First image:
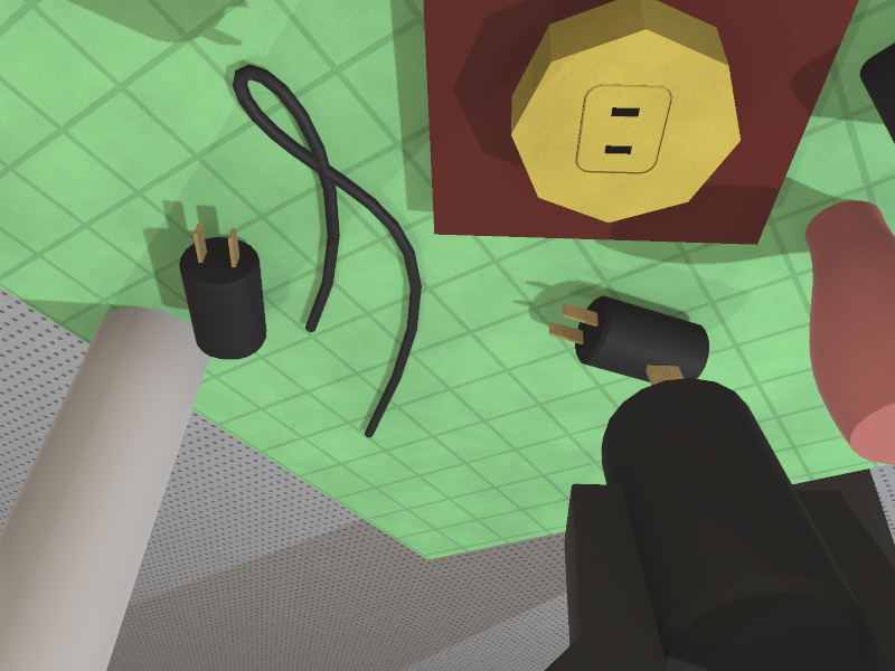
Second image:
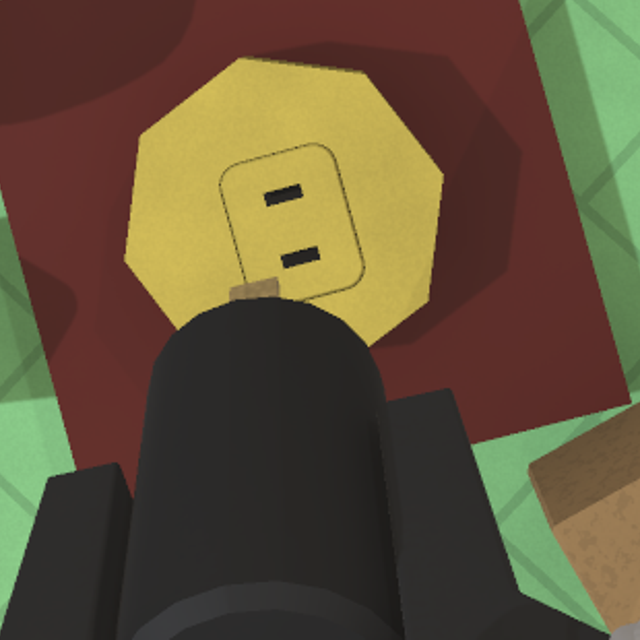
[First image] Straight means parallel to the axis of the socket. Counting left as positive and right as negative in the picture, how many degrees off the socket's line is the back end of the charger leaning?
-7.7°
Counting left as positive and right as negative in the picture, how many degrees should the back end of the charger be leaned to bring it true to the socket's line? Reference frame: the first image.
7.7°
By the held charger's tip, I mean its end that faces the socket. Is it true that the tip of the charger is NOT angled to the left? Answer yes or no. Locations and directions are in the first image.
no
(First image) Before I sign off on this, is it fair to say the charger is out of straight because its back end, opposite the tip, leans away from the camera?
No
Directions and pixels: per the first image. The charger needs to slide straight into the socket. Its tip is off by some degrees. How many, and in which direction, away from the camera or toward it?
19.5 degrees, away from the camera.
